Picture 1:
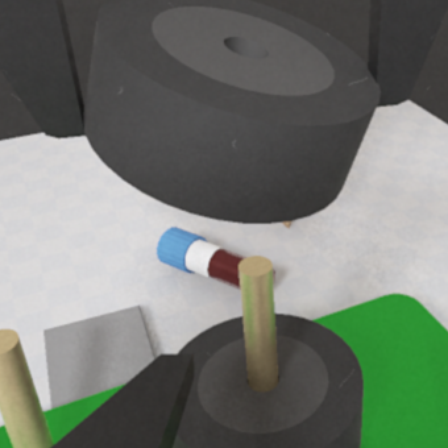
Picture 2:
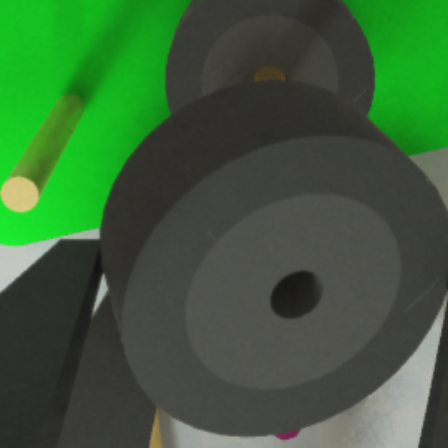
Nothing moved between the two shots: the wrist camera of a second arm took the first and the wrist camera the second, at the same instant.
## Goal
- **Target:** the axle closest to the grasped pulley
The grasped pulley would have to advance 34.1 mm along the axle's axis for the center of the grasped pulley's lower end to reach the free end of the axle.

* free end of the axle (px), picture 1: [255, 265]
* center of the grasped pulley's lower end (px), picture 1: [220, 142]
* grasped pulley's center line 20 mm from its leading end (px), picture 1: [245, 51]
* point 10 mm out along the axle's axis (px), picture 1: [253, 230]
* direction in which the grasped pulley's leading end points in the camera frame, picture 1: [-0.30, 0.79, 0.54]
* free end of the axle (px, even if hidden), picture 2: [277, 134]
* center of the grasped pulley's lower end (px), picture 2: [252, 220]
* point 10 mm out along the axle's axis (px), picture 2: [279, 151]
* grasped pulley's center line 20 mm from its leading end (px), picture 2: [294, 291]
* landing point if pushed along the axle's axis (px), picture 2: [249, 147]
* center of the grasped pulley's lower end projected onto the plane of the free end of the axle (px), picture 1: [232, 277]

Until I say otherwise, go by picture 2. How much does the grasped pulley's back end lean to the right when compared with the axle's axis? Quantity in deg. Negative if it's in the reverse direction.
16.5

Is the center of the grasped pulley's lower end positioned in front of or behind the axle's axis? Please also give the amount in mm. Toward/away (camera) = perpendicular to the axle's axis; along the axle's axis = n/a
behind, 2.5 mm

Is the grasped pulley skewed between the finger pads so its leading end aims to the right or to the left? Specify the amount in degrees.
left, 17.3 degrees

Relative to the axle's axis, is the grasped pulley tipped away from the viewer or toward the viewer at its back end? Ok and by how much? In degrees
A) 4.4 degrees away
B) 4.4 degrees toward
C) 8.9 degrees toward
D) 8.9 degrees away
D

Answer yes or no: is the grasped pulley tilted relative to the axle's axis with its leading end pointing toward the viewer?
yes

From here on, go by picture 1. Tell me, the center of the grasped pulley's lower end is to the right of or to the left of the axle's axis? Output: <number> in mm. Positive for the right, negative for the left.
-5.5

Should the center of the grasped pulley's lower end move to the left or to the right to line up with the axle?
right
